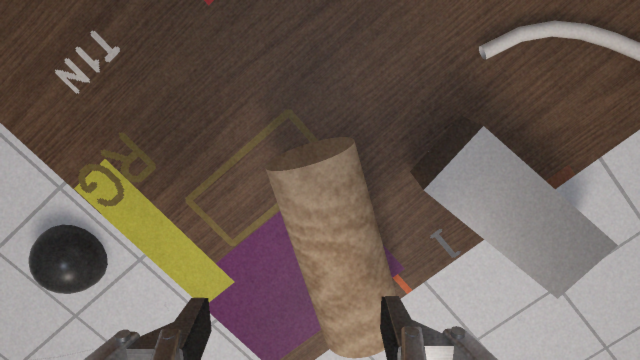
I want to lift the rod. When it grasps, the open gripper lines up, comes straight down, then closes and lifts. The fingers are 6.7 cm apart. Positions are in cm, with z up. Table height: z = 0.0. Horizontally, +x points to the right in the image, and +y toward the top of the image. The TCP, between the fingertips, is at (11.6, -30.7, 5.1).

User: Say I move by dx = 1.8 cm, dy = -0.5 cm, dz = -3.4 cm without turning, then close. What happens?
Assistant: It's held firmly, and lifts cleanly.

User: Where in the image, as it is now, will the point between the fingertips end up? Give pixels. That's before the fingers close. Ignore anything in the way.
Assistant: (336, 278)

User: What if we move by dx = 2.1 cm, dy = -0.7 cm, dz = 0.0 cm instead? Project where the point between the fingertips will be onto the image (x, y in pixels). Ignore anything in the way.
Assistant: (348, 327)

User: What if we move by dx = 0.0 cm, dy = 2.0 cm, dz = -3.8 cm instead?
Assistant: (299, 227)

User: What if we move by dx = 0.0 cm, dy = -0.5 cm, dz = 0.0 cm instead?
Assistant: (295, 324)

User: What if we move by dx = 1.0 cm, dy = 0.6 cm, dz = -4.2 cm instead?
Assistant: (320, 249)

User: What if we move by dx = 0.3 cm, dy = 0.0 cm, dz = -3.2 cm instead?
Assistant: (305, 271)
